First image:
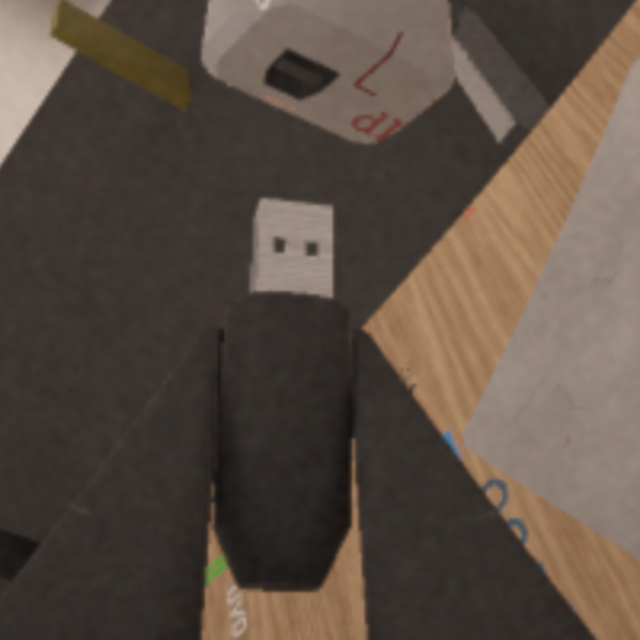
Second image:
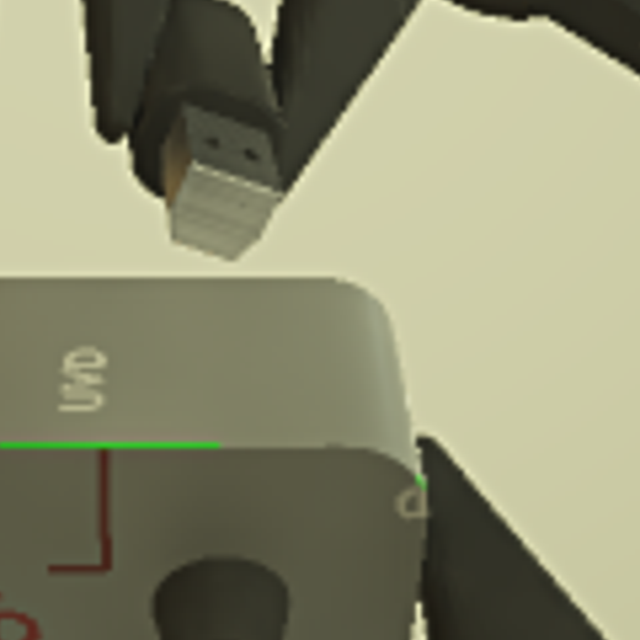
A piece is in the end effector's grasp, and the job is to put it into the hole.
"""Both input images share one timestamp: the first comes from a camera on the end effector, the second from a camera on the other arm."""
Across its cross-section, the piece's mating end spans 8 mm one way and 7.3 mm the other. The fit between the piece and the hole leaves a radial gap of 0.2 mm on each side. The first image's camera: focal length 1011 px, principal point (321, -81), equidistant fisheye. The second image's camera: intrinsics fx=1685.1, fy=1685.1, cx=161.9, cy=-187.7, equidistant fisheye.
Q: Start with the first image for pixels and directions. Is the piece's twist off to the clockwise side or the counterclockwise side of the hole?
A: counterclockwise
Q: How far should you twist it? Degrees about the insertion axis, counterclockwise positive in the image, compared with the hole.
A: -23
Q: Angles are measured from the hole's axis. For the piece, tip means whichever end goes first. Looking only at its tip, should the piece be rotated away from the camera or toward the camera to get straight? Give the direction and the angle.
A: Away from the camera, 5°
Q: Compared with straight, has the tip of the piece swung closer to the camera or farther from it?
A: closer
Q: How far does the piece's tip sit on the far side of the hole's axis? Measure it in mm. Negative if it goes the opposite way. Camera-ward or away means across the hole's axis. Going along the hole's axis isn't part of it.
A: -2
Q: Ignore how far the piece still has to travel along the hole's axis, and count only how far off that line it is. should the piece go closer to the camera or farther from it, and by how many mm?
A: farther from the camera, 2 mm
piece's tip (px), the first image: (290, 216)
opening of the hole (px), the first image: (297, 77)
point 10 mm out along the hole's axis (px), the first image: (294, 138)
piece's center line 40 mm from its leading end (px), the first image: (279, 570)
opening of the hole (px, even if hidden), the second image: (213, 410)
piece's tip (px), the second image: (220, 217)
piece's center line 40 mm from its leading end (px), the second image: (186, 31)
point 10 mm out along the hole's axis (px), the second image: (209, 328)
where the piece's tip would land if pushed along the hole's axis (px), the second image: (230, 389)
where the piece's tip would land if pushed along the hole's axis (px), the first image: (298, 65)
